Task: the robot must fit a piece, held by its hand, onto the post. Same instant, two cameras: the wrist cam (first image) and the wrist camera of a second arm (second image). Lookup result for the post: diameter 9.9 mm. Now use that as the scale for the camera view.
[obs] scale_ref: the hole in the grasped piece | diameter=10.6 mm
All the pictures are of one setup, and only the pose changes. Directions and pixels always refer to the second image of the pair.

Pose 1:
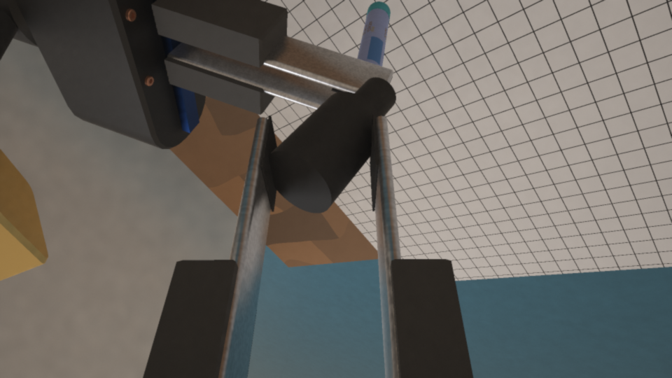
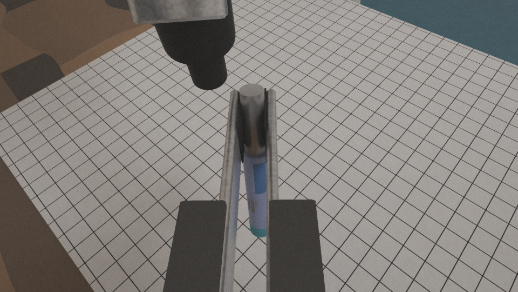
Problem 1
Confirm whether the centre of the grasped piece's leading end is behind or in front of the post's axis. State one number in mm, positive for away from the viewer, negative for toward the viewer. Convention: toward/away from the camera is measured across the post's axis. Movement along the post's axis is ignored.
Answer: 8

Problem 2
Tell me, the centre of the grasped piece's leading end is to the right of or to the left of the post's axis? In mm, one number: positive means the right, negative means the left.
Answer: -16

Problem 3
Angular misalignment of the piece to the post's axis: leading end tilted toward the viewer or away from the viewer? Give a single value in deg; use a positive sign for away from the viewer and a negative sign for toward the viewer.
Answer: 22
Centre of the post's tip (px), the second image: [251, 89]

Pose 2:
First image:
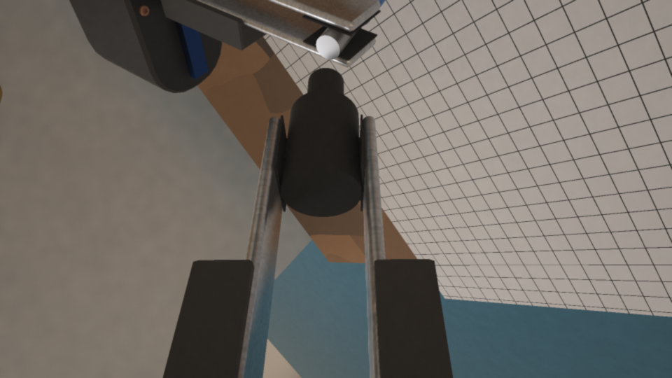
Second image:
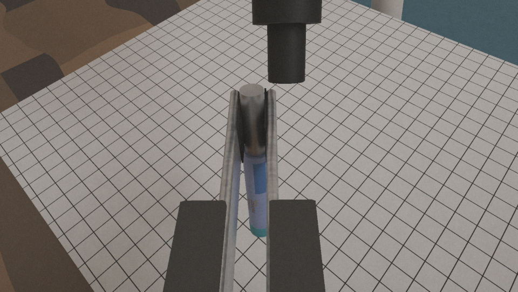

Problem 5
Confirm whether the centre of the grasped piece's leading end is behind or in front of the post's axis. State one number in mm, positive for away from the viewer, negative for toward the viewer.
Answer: 1

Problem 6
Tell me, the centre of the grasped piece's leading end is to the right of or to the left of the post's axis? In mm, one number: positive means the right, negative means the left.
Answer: 14

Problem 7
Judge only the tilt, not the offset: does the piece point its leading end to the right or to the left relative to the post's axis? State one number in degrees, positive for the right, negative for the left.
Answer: -1

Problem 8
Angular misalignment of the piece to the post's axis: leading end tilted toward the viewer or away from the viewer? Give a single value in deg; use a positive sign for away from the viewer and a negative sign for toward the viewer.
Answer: -22
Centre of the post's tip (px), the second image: [251, 89]

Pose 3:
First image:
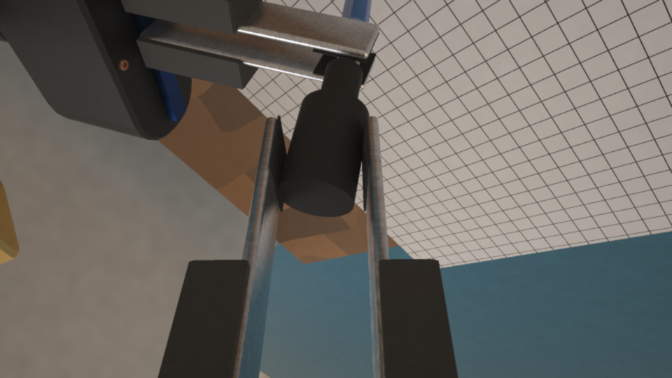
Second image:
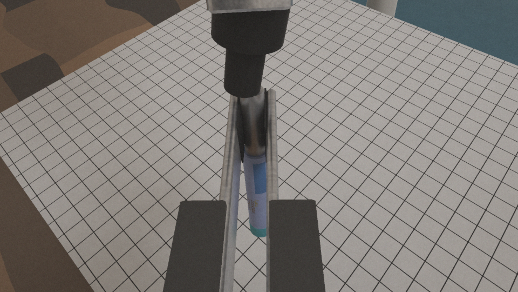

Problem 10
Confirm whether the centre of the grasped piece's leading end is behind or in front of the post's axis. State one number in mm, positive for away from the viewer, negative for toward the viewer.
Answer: 0

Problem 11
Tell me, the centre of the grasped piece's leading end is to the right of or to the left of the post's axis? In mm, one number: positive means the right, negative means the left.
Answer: -4

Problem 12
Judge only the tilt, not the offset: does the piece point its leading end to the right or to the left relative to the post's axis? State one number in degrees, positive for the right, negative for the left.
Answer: -10

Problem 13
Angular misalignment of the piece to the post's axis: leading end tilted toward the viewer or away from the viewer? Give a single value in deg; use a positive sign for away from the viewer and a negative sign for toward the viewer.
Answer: 4
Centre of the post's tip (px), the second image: [251, 89]
